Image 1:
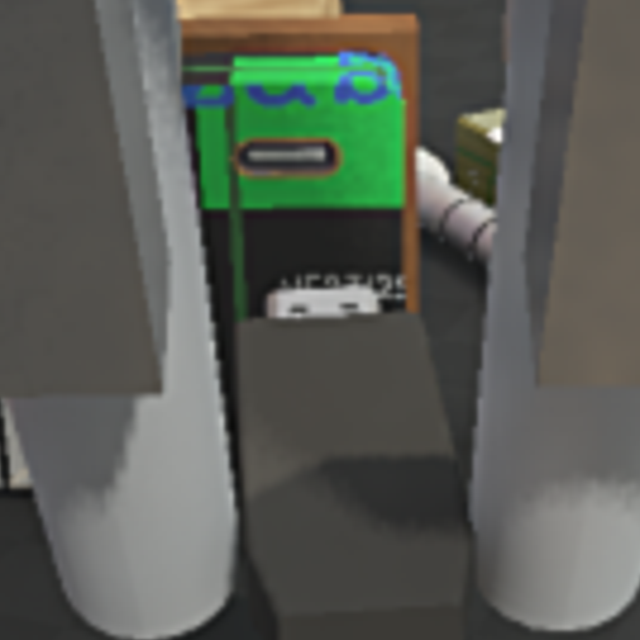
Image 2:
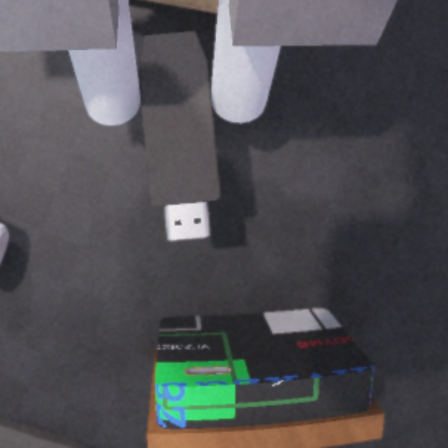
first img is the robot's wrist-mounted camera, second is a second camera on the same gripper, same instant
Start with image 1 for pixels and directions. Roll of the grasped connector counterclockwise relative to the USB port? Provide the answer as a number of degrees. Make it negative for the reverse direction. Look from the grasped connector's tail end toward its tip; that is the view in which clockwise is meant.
0
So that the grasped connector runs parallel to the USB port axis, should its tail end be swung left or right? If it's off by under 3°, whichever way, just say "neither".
Left
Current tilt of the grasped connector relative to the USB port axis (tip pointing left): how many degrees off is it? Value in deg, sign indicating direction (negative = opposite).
4
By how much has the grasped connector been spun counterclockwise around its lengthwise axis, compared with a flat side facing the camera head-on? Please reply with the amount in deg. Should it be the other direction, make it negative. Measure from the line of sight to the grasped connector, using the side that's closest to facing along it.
-6
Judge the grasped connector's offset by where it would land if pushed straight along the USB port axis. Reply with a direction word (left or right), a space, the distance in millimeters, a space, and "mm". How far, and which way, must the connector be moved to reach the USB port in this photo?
left 3.2 mm
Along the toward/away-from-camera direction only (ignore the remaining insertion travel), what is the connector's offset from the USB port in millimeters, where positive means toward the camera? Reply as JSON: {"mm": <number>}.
{"mm": -1.6}
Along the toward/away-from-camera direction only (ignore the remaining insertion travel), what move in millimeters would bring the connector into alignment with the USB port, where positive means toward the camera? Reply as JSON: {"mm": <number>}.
{"mm": 1.6}
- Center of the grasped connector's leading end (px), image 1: [321, 302]
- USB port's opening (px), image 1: [287, 157]
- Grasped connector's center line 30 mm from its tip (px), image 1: [356, 541]
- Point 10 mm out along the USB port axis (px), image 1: [284, 197]
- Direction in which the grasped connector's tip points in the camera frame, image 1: [-0.09, -0.54, 0.83]
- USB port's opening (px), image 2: [208, 370]
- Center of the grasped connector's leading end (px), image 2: [189, 238]
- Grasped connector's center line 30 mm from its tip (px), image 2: [174, 82]
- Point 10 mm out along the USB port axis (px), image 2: [207, 325]
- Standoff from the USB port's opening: 27.4 mm
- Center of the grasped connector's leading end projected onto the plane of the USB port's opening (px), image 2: [191, 367]
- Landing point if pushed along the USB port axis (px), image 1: [323, 177]
